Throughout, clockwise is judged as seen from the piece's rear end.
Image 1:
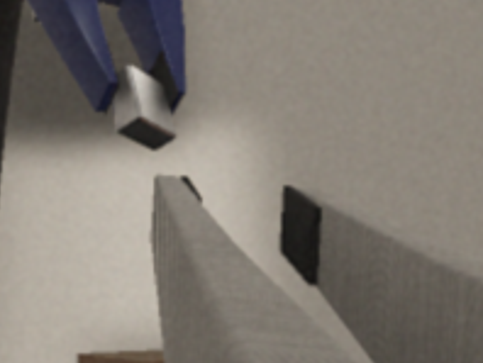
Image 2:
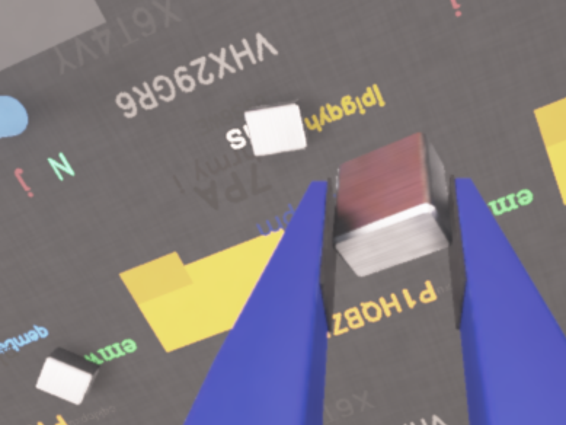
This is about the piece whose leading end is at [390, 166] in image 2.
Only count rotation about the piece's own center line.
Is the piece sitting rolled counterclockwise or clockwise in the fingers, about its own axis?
counterclockwise
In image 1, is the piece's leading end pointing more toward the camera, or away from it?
toward
